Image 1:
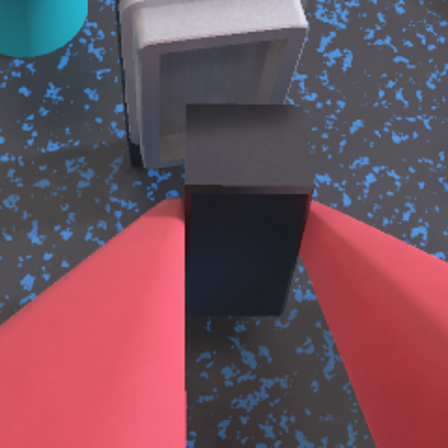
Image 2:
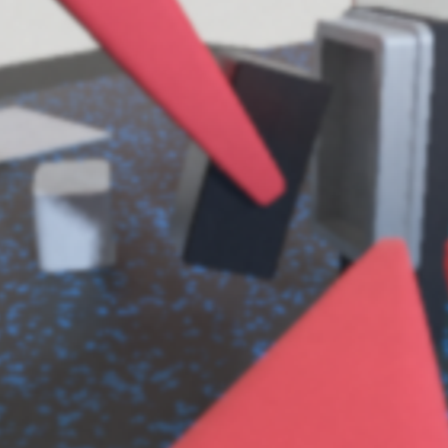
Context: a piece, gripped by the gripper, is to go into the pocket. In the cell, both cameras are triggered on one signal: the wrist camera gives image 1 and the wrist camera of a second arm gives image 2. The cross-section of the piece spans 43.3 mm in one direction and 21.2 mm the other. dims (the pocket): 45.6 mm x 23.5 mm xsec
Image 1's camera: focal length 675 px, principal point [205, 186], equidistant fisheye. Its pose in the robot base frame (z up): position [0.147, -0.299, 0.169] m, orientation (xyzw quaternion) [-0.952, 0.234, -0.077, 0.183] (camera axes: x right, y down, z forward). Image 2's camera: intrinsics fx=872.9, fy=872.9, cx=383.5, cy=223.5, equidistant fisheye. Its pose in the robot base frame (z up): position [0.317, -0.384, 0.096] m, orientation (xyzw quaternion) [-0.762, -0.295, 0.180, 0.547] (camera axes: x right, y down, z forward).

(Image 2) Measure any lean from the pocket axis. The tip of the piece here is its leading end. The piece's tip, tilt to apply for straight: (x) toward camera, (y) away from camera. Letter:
y

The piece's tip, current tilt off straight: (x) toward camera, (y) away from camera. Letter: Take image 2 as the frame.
x

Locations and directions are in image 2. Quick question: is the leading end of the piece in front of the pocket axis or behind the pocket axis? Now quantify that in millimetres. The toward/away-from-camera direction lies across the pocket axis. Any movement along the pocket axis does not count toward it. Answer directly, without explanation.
0 mm

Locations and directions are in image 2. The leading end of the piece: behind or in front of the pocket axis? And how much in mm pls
0 mm

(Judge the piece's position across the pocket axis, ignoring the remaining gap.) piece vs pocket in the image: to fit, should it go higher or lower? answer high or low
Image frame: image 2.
high

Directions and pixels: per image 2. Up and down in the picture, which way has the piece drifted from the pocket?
Down

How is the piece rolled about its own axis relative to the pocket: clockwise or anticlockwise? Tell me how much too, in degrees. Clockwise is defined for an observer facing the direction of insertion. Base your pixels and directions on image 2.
0°

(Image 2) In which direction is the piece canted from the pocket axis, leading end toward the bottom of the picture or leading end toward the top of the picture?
down

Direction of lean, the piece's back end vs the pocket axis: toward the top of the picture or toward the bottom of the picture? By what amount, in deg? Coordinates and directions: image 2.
up, 19°
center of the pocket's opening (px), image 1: [215, 108]
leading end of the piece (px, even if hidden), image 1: [236, 177]
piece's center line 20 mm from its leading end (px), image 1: [241, 259]
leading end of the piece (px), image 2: [290, 172]
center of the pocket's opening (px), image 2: [342, 142]
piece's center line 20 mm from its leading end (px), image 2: [202, 151]
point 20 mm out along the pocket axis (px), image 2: [261, 152]
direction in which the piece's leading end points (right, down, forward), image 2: [0.88, 0.20, 0.44]
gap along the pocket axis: 14 mm
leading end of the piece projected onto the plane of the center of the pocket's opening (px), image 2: [346, 165]
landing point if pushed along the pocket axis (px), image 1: [222, 117]

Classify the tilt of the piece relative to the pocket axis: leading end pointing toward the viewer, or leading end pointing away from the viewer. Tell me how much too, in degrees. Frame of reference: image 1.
away, 19°

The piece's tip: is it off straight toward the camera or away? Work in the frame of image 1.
Away, by 19°.

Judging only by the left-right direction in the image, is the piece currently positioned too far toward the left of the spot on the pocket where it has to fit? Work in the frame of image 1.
No

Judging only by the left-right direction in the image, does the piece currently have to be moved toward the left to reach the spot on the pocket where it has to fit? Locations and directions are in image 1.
Yes
